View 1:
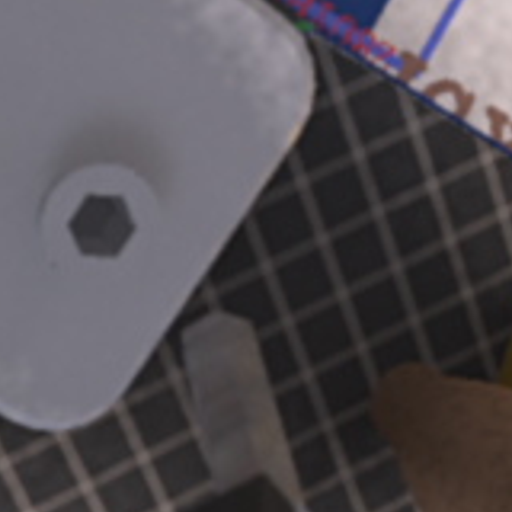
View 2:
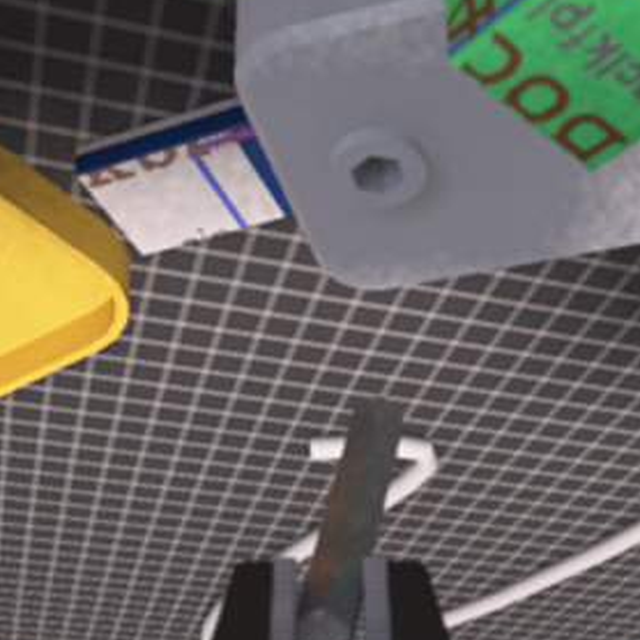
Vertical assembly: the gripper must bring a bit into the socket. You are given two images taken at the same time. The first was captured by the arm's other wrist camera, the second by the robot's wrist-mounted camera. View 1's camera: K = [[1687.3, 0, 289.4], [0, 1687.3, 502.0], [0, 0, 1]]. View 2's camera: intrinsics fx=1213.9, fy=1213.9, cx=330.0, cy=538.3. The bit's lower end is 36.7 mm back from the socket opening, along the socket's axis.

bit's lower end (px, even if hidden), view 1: (216, 338)
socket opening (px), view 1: (102, 226)
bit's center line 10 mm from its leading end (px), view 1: (237, 415)
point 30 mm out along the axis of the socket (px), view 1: (188, 309)
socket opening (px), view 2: (377, 175)
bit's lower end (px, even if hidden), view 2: (379, 415)
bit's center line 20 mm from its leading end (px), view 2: (348, 533)
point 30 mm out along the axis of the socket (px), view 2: (384, 367)
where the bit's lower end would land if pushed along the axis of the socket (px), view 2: (372, 175)
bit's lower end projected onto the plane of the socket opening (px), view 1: (106, 231)
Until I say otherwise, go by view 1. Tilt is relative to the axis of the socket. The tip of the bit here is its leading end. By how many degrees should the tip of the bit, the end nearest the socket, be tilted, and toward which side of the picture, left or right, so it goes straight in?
8° to the left
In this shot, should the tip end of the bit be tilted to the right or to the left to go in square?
It should be tilted to the left.
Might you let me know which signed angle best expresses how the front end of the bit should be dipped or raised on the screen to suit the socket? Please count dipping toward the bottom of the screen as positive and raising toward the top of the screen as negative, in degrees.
+21°
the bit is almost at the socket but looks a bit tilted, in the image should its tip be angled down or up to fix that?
its tip should be angled down.
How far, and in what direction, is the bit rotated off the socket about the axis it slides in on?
16 degrees clockwise
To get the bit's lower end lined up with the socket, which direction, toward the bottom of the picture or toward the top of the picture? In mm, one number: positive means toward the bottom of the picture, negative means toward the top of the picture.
-0.6
